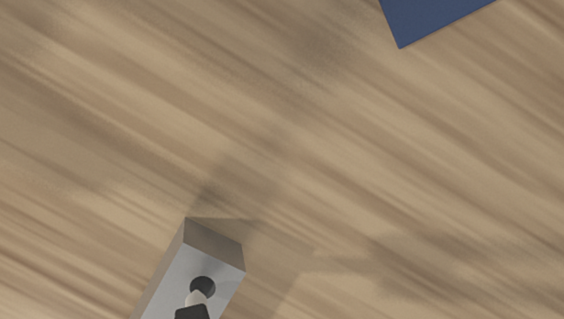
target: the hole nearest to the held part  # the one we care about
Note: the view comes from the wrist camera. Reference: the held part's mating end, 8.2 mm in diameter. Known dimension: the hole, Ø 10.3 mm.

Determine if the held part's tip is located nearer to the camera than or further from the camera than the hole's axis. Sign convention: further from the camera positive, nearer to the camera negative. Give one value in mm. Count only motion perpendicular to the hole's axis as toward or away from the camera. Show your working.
Tip at [196, 292], hole at [202, 287]
Gap along the axis ≈ 2.5 mm
Pushed straight in, it lands at [196, 288]
Its miss has a component of 0.9 px further from the camera
Scale that way ≈ 2.3 px/mm
Offset = 0.9 / 2.3 = 0.4 mm
=> 0.4
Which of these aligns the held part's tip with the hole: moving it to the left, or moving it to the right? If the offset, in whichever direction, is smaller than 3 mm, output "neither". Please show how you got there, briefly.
Tip at [196, 292], hole at [202, 287]
Gap along the axis ≈ 2.5 mm
Pushed straight in, it lands at [196, 288]
Its miss has a component of 6.0 px to the left
Scale that way ≈ 2.56 px/mm
Offset = 6.0 / 2.56 = 2.3 mm
=> neither
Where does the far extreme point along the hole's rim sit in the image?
[202, 299]
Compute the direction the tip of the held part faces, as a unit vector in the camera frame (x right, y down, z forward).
[0.00, -0.27, 0.96]
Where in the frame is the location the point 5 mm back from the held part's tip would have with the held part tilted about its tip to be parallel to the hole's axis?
[196, 298]
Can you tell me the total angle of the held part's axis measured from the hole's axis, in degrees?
0°
